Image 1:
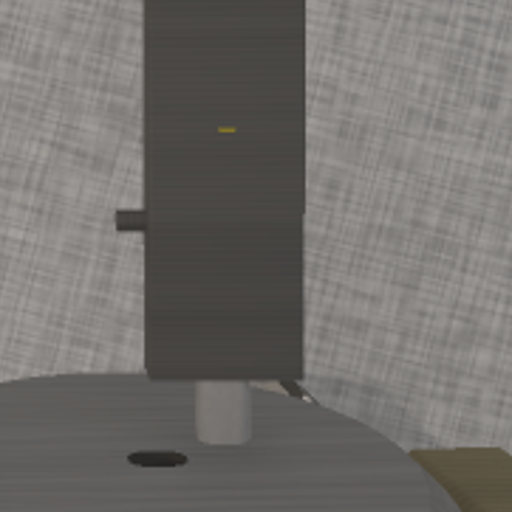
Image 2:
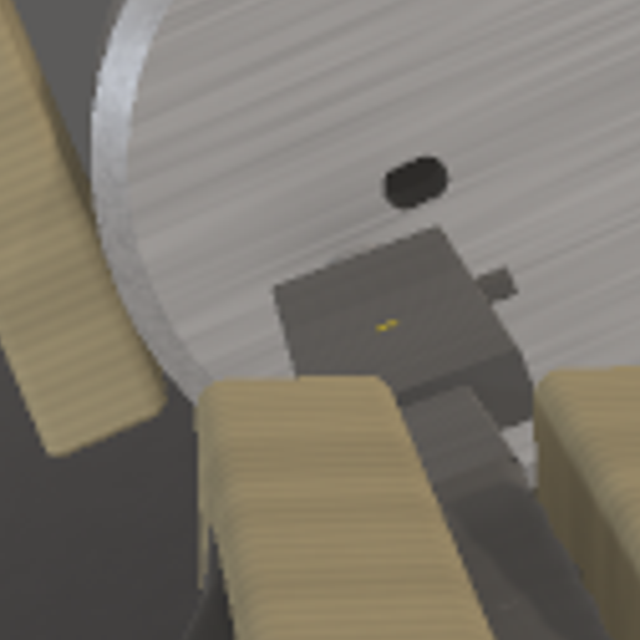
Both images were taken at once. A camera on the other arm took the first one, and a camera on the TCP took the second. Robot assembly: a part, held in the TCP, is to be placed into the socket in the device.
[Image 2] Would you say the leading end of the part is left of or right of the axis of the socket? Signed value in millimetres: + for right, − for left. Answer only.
-4
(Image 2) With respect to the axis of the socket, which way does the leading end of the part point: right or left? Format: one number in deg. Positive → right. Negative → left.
1
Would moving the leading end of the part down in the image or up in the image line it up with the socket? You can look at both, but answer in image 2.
Up
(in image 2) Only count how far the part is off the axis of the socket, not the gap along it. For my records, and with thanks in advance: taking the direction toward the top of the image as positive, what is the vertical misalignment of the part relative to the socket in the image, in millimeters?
-5 mm
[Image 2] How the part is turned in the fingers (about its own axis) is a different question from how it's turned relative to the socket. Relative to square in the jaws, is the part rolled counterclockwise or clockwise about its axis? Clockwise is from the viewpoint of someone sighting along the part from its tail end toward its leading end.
Counterclockwise
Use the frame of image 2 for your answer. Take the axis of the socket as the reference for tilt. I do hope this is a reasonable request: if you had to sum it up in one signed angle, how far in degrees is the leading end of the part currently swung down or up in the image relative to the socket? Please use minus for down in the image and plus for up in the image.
-2°
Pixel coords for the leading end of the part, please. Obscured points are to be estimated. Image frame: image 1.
(222, 437)
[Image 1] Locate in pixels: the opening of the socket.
(157, 459)
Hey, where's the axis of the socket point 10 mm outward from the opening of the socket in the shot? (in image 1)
(156, 329)
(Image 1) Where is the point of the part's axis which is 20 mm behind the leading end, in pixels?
(222, 188)
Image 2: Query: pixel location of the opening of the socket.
(415, 183)
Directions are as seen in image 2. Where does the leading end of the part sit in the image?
(357, 265)
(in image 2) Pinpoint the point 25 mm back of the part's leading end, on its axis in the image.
(398, 358)
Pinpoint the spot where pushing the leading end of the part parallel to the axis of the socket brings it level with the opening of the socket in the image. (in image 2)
(357, 264)
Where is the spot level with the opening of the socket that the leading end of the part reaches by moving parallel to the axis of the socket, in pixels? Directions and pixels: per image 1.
(222, 440)
